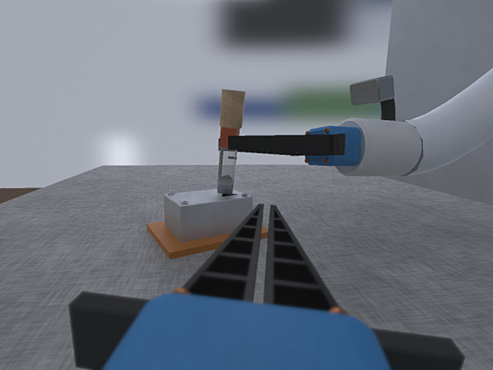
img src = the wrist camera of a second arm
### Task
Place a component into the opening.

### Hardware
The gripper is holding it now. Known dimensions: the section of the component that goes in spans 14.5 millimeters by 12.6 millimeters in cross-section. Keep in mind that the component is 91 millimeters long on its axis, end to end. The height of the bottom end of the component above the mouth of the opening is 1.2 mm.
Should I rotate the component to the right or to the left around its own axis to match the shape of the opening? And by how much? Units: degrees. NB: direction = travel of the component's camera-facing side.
Unclear from this view: probably between 11 deg right and 42 deg right. I'd look again from closer, or from another side.
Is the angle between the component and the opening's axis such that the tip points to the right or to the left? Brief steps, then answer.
Tip at (225, 192)
50 mm back along its center line: (229, 139)
If it were straight, that would be at (225, 138)
The difference has a component of 4.3 px to the right
At about 1.12 px/mm, that's 4.3 / 1.12 = 3.8 mm
Its rear end leans asin(3.8 / 50) = 4° that way, so its tip points to the left
=> left
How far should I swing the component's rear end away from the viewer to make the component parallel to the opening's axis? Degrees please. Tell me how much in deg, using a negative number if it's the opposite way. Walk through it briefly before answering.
If it were straight, the component would be seen about 77° from end-on
It's seen about 70° from end-on
Its rear end leans 77 - 70 = 7° toward the viewer, so its tip points away from the viewer
=> 7
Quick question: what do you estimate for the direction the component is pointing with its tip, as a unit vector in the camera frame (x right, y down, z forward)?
[-0.10, 0.94, 0.31]
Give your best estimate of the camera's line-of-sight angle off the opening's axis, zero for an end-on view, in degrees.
77 deg
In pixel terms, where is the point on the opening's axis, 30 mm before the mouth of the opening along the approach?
(227, 162)
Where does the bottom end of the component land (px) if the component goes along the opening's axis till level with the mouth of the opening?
(225, 193)
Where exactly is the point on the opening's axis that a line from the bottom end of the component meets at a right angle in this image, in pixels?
(227, 193)
